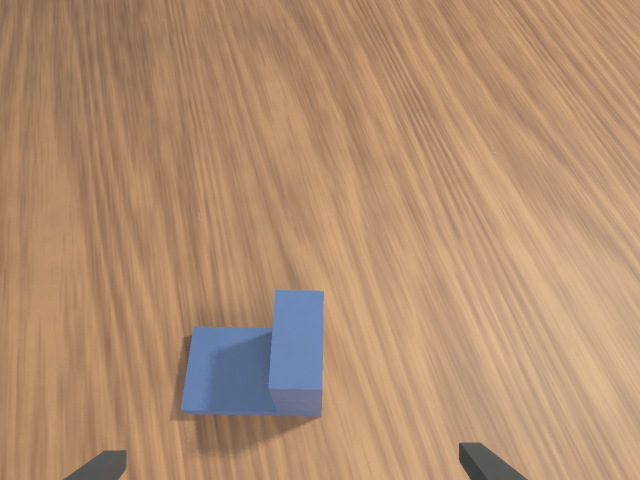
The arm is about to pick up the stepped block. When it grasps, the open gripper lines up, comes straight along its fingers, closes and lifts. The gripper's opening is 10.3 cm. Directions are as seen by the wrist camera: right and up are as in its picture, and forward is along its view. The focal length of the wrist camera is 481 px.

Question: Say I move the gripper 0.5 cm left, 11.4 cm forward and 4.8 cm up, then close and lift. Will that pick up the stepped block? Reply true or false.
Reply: false

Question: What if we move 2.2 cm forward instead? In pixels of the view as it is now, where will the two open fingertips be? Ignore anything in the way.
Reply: (151, 429) and (440, 423)

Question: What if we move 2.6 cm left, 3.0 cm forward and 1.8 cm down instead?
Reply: (88, 470) and (365, 463)
